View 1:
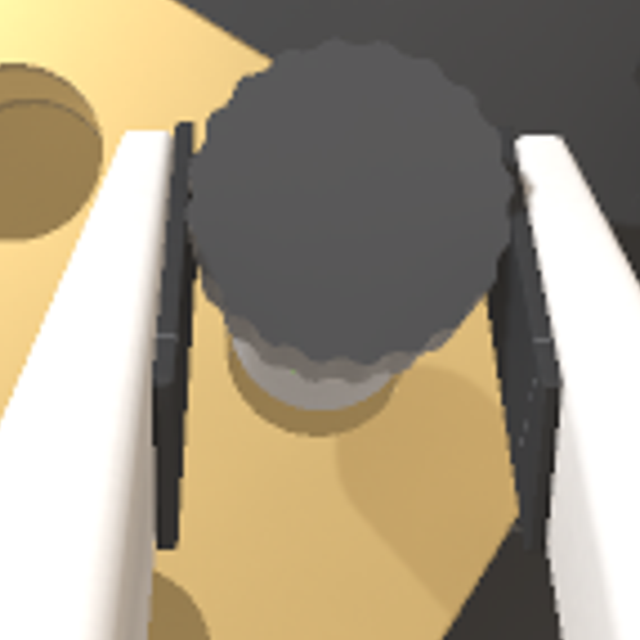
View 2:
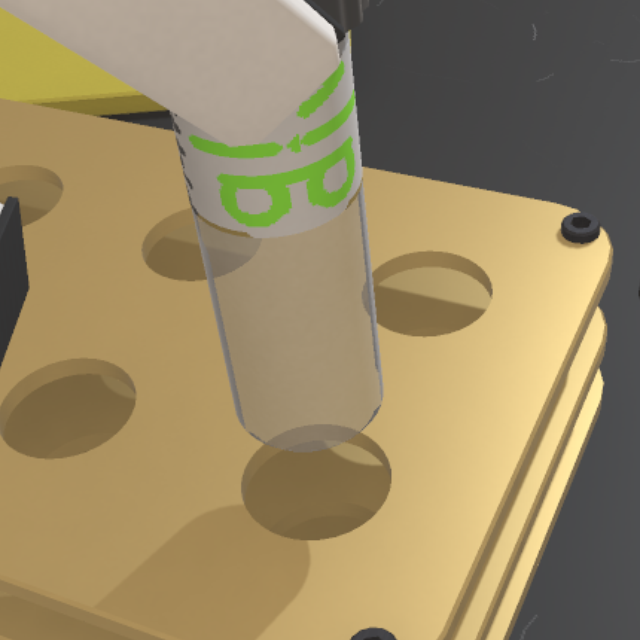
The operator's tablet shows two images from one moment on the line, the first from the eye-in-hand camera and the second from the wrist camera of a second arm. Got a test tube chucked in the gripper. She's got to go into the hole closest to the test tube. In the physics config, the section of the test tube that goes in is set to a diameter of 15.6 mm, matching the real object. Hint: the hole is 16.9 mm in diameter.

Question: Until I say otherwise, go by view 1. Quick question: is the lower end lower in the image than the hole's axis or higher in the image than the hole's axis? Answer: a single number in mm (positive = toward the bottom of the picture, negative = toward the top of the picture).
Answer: -0.6
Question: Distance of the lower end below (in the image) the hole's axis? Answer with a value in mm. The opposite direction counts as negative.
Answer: -0.6
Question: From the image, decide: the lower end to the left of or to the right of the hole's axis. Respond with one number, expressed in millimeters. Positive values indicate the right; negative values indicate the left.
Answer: 0.0
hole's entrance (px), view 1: [316, 345]
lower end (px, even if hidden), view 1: [320, 321]
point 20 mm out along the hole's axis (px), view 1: [322, 316]
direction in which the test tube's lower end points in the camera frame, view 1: [-0.04, 0.13, 0.99]
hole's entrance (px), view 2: [316, 479]
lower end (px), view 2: [309, 401]
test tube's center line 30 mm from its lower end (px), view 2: [273, 166]
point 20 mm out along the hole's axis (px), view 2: [295, 349]
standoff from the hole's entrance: 12.4 mm
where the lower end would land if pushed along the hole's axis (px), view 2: [321, 478]
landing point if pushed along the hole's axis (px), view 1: [317, 338]
